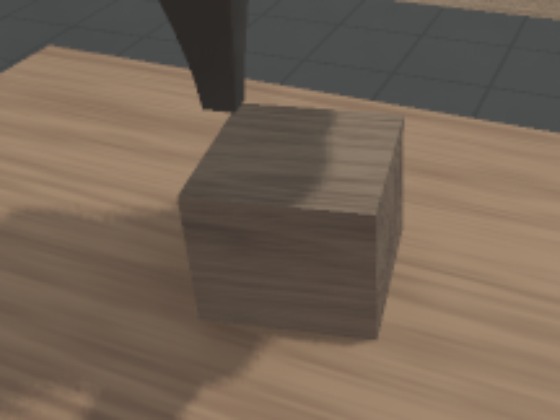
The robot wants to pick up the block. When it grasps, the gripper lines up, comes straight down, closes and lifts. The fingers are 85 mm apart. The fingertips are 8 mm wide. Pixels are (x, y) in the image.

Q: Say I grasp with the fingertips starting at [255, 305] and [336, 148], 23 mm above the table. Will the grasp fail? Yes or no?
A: No
